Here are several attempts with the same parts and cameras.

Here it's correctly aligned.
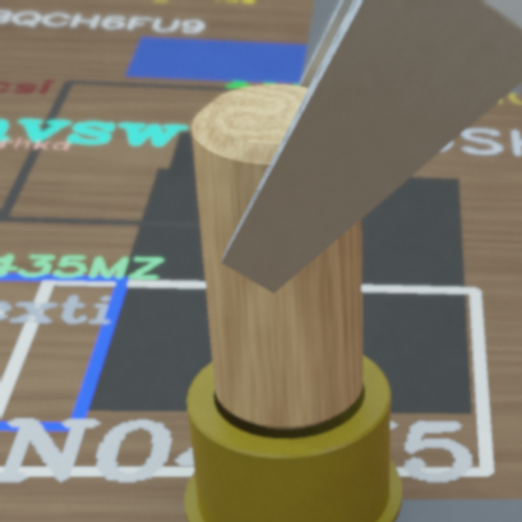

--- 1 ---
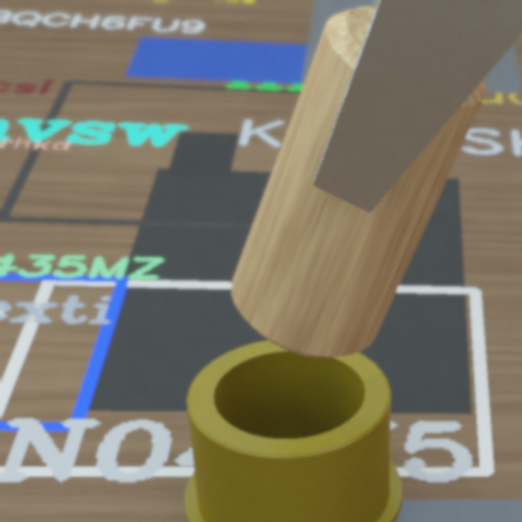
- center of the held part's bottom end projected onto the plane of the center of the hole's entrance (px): x=305, y=393
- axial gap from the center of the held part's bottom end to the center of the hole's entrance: 14.5 mm

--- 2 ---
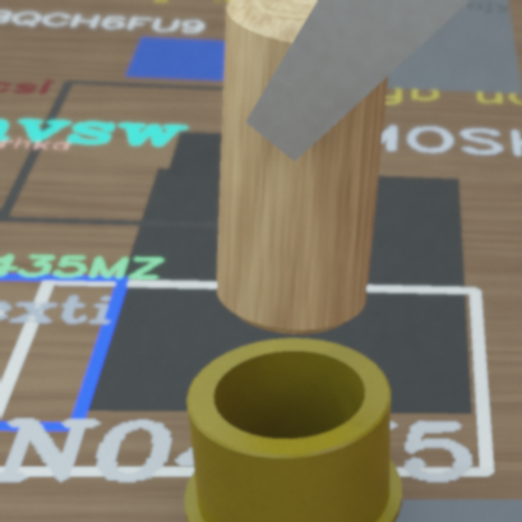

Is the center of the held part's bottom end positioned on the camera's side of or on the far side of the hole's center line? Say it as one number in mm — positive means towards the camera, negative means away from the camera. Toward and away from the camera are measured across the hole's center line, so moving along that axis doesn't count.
-6.6
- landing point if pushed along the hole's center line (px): x=294, y=368
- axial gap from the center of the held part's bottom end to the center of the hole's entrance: 12.4 mm
